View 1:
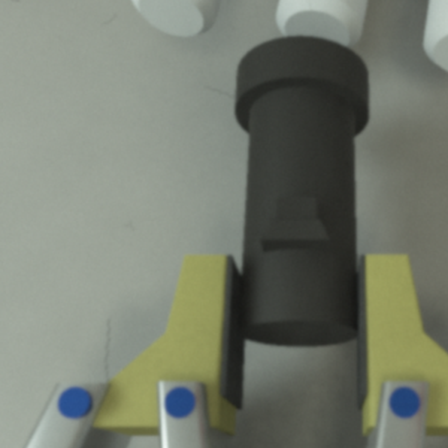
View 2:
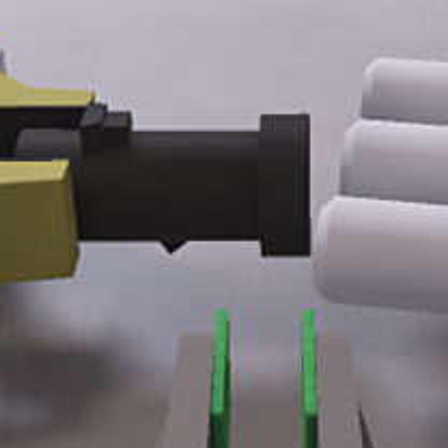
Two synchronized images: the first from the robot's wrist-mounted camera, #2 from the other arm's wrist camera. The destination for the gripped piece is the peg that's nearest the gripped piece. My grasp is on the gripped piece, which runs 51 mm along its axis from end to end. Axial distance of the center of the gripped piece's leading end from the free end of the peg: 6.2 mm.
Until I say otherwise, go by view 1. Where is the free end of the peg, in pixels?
x=317, y=33
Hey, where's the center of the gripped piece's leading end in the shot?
x=303, y=77
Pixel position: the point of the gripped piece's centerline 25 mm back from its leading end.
x=301, y=195
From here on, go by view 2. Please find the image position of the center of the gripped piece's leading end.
x=310, y=185
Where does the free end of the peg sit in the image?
x=344, y=165
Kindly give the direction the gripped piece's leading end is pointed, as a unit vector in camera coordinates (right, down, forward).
[1.00, 0.00, -0.02]
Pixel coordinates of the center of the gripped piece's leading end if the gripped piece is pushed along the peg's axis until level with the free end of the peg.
x=345, y=188
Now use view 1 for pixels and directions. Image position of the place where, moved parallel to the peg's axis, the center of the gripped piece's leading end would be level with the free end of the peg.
x=308, y=51
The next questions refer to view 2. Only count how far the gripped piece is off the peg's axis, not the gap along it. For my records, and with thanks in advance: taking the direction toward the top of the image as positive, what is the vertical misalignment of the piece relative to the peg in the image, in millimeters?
-3.9 mm
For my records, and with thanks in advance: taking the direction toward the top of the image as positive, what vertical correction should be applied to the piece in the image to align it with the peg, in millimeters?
+3.9 mm
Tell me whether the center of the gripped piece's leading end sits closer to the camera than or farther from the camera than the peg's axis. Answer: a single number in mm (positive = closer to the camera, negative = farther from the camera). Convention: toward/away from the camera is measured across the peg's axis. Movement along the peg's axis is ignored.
-4.1
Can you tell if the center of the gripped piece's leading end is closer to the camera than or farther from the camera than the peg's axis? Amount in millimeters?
4.1 mm farther
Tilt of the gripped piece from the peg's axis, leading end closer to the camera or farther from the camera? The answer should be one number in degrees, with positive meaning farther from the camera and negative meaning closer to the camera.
8
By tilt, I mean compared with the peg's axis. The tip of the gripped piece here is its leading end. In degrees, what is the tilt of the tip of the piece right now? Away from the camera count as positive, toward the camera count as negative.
+8°
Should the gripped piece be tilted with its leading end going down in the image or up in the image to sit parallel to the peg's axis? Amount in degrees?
5° down
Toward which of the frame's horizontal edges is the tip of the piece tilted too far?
Toward the top edge
